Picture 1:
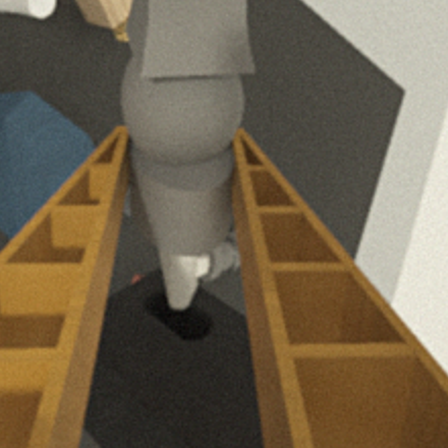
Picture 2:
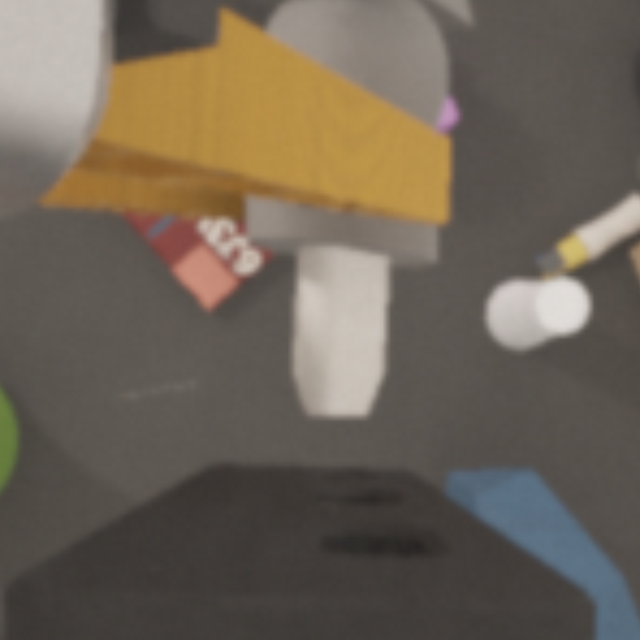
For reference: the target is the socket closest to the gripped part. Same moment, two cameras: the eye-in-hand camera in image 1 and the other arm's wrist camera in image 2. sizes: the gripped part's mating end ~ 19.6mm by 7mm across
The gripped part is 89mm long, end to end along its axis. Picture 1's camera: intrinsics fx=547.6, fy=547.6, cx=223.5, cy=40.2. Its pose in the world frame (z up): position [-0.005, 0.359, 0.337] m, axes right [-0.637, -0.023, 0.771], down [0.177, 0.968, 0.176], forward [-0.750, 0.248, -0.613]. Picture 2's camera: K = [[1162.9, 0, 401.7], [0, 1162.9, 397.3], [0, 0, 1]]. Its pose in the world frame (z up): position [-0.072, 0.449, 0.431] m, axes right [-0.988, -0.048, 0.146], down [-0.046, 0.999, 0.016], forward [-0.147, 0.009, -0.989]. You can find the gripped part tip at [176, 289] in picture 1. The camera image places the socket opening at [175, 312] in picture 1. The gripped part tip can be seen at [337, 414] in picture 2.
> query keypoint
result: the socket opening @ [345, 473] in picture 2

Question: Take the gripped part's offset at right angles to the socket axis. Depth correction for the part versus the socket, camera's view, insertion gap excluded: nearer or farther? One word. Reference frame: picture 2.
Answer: farther
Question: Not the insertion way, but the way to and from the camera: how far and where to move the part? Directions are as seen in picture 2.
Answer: 2.5 mm farther from the camera
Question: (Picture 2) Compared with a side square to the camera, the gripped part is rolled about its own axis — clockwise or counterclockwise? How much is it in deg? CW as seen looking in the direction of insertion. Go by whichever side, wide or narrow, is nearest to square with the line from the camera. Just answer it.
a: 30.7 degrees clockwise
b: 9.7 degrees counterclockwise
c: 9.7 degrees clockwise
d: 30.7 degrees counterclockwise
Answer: a
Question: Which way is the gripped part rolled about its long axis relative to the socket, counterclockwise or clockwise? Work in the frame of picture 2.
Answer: Clockwise
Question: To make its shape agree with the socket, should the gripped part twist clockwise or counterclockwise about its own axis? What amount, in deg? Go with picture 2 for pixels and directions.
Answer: Counterclockwise, 31.8 degrees
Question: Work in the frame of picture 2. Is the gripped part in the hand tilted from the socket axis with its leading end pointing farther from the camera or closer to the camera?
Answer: Farther
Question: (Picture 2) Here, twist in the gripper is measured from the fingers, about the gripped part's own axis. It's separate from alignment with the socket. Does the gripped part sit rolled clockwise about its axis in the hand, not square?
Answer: No
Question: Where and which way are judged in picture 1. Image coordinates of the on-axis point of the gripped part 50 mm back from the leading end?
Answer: [181, 101]
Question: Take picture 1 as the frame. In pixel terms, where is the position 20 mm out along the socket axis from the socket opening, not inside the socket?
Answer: [174, 243]
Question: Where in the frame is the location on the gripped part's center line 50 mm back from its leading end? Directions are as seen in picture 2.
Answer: [354, 82]
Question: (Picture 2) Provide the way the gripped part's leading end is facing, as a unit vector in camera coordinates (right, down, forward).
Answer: [-0.05, 1.00, 0.04]
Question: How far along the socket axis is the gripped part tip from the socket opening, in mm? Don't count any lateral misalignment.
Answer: 9.0 mm
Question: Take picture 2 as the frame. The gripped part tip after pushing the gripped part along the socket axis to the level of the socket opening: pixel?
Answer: [334, 473]
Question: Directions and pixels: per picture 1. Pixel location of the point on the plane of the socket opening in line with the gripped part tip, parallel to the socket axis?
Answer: [177, 320]
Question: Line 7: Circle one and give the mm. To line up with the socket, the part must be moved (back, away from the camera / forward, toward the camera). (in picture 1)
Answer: Back, away from the camera, 3.0 mm
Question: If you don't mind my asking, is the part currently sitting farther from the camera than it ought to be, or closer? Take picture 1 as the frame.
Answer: closer
